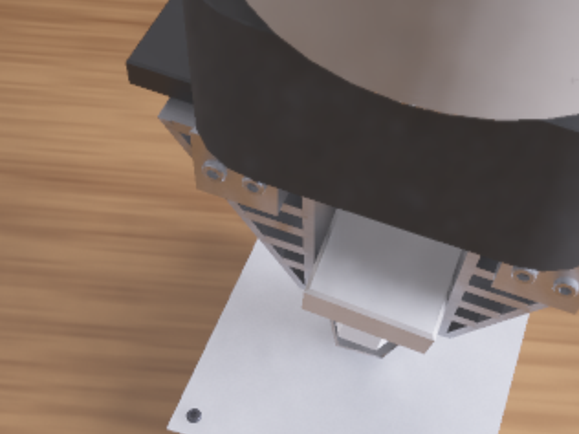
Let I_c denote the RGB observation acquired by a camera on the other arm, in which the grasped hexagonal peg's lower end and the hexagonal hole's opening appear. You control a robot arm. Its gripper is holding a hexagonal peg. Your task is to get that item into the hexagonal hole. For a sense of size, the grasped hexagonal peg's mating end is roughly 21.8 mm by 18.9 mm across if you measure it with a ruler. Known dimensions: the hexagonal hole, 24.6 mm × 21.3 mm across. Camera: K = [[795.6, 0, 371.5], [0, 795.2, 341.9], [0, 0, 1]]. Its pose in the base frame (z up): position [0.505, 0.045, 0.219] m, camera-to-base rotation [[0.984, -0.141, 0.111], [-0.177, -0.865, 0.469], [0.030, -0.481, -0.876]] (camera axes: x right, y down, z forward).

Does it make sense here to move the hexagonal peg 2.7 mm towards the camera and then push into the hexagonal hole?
No. That move goes the wrong way. Swing the hexagonal peg's top 5.9° left and 13.9° away from the camera, pivoting on its lower end. Shift the hexagonal peg 2.7 mm away from the camera. Then guide it straight in.
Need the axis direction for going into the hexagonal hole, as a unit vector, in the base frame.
[0.00, 0.00, -1.00]
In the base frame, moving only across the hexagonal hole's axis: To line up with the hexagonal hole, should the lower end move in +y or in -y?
+y
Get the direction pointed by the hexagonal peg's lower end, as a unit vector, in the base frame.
[-0.05, 0.26, -0.97]
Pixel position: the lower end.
[368, 312]
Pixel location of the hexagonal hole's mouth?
[370, 318]
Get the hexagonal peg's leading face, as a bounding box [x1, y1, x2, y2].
[332, 277, 404, 348]
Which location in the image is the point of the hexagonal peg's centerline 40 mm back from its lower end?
[388, 262]
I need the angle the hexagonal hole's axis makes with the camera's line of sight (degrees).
30.5°
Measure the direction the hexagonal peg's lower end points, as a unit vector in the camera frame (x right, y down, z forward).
[-0.12, 0.25, 0.96]
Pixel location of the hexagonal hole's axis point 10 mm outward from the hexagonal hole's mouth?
[372, 300]
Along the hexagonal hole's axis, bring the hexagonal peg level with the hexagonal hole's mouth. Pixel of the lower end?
[367, 326]
